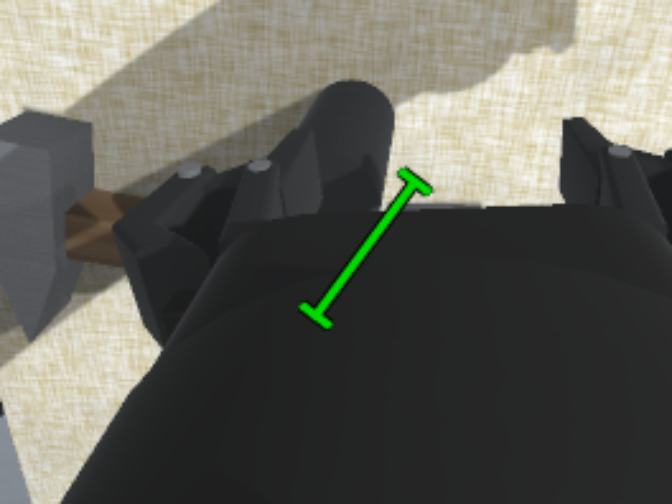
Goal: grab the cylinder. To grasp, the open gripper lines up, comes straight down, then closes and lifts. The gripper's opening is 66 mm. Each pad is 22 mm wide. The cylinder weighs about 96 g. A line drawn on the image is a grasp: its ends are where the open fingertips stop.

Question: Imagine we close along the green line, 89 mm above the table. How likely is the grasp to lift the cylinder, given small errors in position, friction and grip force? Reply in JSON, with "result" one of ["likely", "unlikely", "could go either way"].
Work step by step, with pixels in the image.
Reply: Open fingertips: [315, 315] and [415, 181]
Way in: clear.
Between the pads: nothing. They close 11 mm short of it.
Answer: {"result": "unlikely"}
